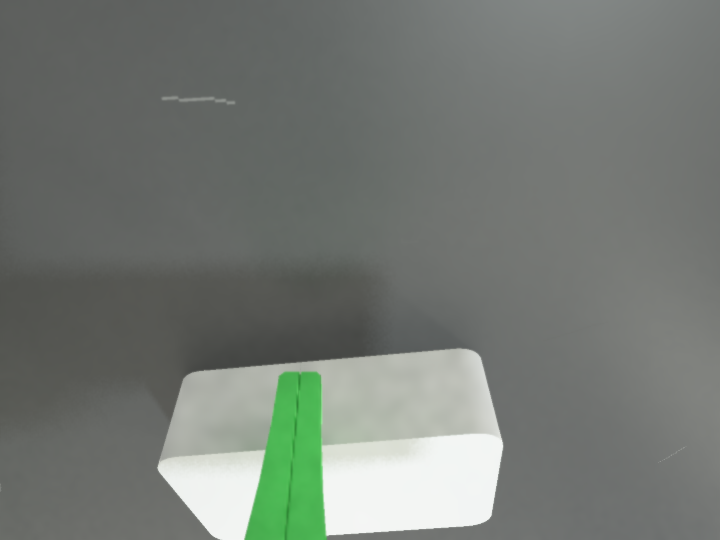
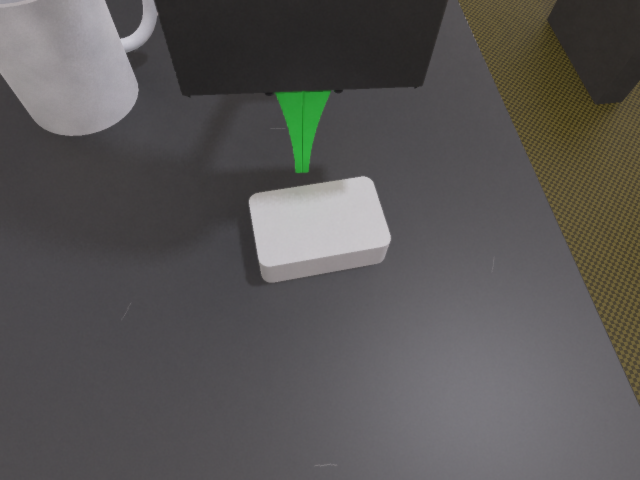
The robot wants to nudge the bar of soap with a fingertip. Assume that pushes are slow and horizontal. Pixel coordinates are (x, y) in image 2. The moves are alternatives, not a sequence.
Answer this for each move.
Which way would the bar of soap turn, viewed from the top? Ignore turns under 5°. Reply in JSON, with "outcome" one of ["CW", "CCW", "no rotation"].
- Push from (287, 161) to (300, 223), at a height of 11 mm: {"outcome": "CCW"}
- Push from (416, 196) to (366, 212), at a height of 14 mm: {"outcome": "no rotation"}
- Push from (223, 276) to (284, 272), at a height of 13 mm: {"outcome": "CCW"}
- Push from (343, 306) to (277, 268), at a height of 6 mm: {"outcome": "CW"}
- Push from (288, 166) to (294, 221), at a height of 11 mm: {"outcome": "CCW"}
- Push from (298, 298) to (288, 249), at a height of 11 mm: {"outcome": "CW"}
